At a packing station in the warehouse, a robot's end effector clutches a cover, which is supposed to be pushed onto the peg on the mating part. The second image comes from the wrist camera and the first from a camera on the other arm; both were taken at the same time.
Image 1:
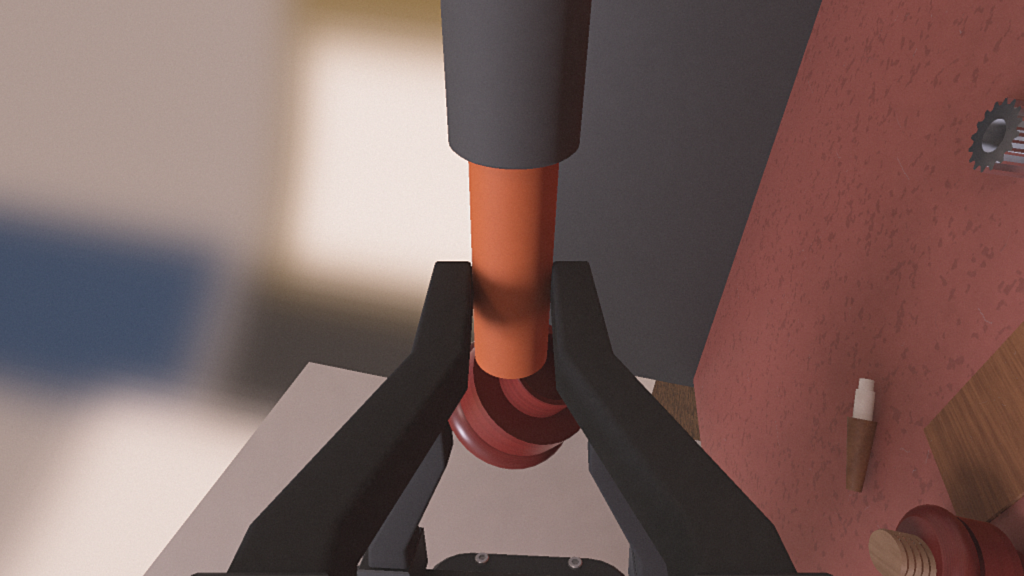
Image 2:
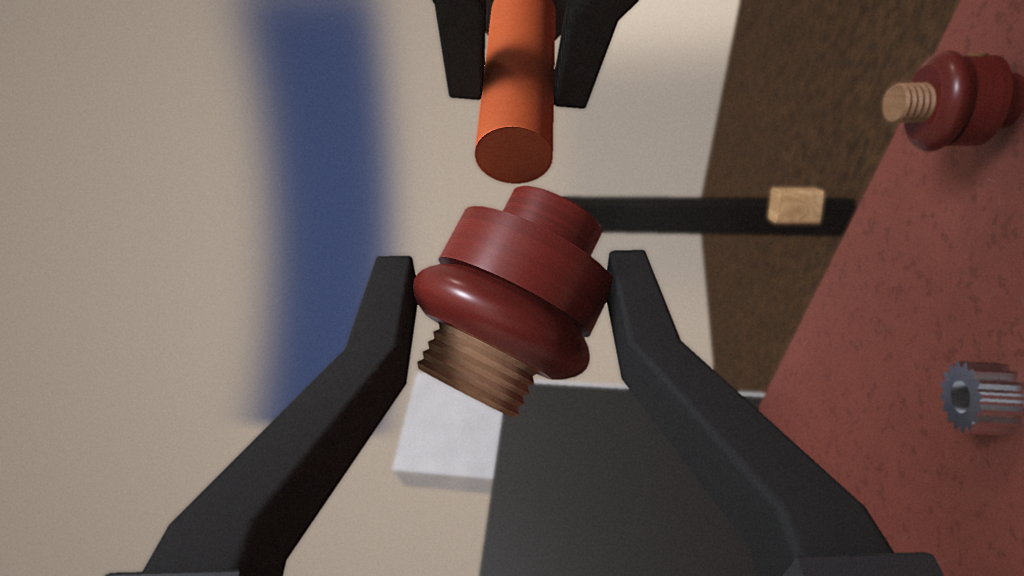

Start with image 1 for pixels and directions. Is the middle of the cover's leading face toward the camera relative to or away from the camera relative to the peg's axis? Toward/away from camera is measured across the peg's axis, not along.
away
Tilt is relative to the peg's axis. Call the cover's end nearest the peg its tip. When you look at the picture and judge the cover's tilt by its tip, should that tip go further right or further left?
The tip should go further left.
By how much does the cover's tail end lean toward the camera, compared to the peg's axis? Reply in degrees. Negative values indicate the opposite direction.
-22
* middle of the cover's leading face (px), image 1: [551, 365]
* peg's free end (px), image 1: [510, 353]
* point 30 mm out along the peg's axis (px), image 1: [509, 435]
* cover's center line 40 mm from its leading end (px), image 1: [494, 411]
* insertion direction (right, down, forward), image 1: [0.01, -0.81, -0.59]
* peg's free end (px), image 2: [513, 157]
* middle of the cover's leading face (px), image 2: [557, 212]
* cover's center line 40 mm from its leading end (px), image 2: [473, 376]
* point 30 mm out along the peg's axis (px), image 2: [506, 270]
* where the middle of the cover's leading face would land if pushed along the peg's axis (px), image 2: [557, 179]
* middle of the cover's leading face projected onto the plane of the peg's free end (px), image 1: [553, 337]
